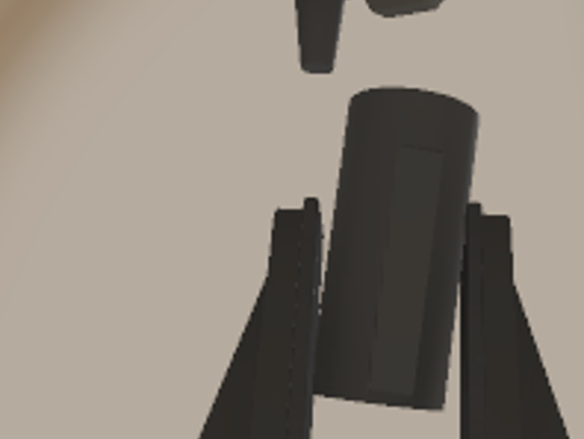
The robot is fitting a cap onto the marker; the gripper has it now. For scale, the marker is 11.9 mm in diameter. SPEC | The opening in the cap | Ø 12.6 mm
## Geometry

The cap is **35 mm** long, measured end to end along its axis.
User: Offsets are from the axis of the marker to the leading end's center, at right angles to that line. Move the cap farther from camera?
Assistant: No

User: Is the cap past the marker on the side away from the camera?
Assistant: Yes

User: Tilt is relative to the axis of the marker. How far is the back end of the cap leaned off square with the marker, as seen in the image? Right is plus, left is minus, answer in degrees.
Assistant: -6°

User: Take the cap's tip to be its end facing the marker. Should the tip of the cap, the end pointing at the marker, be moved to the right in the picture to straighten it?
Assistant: No

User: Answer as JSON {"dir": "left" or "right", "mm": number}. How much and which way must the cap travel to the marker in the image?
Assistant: {"dir": "left", "mm": 11}

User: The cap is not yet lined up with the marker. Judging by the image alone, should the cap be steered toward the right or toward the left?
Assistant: Toward the left
